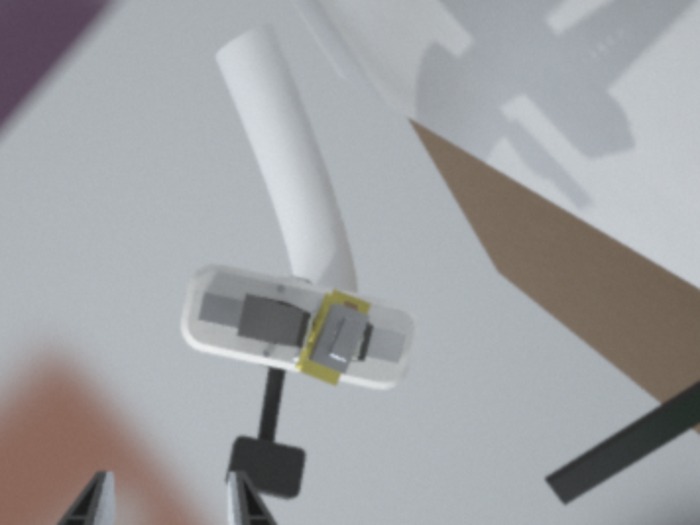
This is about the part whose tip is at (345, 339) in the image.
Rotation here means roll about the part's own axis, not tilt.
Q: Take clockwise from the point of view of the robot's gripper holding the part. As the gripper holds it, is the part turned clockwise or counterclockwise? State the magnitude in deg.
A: 9 deg counterclockwise
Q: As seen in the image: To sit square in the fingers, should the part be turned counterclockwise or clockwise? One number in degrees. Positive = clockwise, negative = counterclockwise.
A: -9
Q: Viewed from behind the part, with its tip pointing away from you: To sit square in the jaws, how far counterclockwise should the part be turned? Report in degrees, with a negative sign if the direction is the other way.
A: -9
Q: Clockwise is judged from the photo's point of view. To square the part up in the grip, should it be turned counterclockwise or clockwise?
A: counterclockwise
